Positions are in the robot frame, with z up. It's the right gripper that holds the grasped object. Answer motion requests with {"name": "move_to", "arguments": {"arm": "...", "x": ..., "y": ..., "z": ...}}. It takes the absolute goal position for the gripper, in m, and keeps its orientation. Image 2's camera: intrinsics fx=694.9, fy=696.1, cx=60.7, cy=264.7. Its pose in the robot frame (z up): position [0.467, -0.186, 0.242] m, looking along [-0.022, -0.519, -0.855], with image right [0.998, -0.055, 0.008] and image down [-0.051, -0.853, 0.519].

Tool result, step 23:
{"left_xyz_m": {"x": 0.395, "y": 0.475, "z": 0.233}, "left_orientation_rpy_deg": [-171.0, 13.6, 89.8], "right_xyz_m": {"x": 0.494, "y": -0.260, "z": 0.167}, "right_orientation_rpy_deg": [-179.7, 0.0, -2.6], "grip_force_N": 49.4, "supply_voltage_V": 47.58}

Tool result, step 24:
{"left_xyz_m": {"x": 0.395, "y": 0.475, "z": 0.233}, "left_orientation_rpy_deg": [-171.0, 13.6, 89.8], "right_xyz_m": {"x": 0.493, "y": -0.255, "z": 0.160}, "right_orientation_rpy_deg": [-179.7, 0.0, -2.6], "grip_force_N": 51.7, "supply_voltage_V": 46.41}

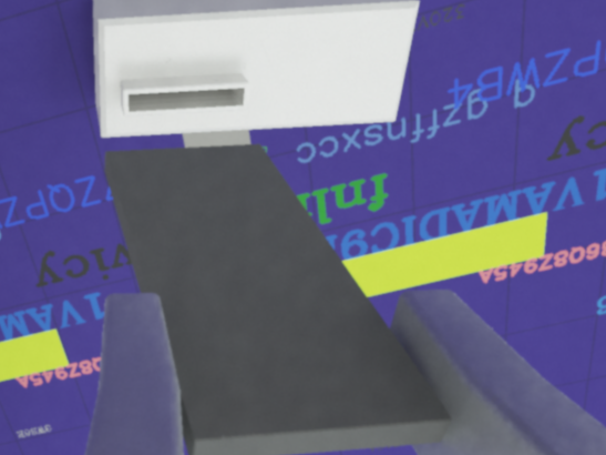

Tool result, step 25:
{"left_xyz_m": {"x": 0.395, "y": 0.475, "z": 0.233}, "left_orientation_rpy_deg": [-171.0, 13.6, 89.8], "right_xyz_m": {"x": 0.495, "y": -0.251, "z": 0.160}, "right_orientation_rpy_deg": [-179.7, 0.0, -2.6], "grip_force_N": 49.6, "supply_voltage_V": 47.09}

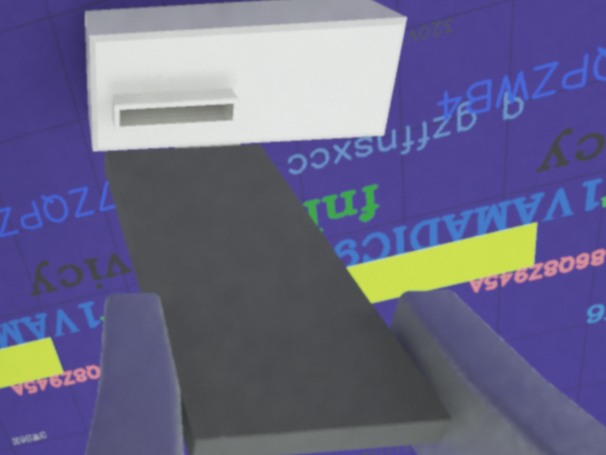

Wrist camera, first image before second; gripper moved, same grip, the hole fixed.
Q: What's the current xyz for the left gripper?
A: {"x": 0.395, "y": 0.475, "z": 0.233}

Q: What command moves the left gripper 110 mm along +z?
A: {"name": "move_to", "arguments": {"arm": "left", "x": 0.395, "y": 0.475, "z": 0.343}}
